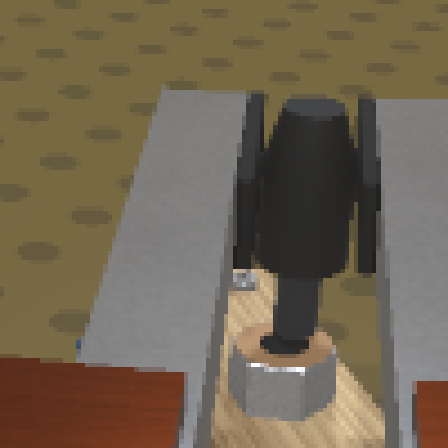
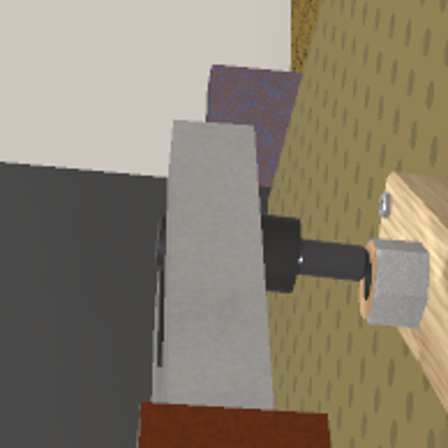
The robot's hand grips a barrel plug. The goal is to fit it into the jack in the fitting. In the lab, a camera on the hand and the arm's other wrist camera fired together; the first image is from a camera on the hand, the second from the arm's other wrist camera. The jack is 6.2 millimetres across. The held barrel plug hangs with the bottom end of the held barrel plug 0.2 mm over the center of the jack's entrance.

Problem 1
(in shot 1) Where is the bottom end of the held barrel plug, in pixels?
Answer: (294, 333)
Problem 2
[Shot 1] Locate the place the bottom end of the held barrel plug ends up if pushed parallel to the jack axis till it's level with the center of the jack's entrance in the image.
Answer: (294, 335)
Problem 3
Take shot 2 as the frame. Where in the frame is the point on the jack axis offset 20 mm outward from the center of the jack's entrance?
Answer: (234, 268)
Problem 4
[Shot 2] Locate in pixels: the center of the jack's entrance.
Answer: (367, 280)
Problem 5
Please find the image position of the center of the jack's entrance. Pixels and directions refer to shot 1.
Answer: (284, 343)
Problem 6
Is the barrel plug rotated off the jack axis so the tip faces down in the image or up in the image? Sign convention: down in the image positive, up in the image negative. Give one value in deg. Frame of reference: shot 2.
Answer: 1
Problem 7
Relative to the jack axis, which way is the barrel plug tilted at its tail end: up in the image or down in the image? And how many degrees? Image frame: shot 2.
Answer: 1 degree up
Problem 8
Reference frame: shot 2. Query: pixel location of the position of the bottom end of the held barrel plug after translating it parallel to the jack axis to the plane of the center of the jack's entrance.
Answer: (367, 264)
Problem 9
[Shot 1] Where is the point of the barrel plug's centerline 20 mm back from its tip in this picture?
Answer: (307, 193)
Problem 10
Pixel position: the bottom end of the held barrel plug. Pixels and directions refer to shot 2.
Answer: (366, 264)
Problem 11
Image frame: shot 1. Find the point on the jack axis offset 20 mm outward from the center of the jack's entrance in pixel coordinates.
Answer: (292, 203)
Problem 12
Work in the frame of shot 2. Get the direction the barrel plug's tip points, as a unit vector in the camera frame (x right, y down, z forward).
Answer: [0.99, 0.12, 0.08]
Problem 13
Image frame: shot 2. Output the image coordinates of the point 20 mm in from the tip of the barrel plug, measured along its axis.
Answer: (234, 249)
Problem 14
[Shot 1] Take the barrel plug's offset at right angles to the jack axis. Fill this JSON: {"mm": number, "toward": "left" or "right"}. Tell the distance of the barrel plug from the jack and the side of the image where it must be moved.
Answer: {"mm": 1.1, "toward": "left"}
